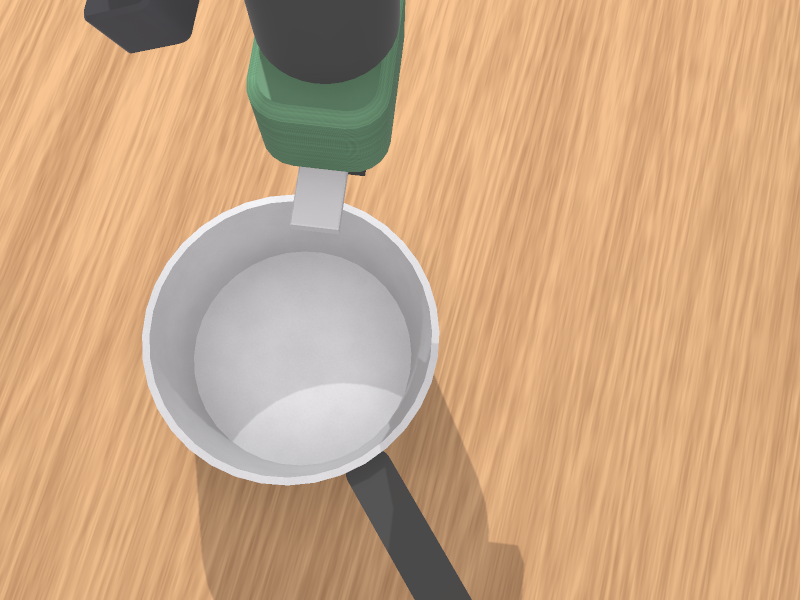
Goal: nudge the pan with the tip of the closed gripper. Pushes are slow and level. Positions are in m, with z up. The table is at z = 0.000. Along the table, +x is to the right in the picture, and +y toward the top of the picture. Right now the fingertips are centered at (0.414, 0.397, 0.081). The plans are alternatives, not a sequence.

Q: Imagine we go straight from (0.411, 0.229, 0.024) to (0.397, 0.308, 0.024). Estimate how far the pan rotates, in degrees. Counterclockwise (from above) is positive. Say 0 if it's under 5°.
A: 0

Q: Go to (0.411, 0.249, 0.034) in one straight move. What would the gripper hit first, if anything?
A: The pan

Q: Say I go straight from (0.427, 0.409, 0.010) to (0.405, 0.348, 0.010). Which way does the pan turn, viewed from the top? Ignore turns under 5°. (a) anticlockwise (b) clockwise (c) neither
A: c

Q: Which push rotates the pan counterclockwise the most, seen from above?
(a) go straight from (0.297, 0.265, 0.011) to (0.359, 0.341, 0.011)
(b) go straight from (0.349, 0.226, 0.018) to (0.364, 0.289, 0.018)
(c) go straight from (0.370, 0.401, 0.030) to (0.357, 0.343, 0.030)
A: (c)

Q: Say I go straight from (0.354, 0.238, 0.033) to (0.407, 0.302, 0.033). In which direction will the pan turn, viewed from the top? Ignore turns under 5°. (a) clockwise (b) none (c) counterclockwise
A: c

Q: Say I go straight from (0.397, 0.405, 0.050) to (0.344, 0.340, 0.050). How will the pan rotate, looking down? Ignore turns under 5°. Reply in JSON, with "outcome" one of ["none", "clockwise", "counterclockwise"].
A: {"outcome": "counterclockwise"}

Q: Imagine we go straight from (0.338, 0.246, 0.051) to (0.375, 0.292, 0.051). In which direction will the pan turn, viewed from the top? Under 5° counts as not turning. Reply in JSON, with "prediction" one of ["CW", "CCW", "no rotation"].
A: {"prediction": "no rotation"}
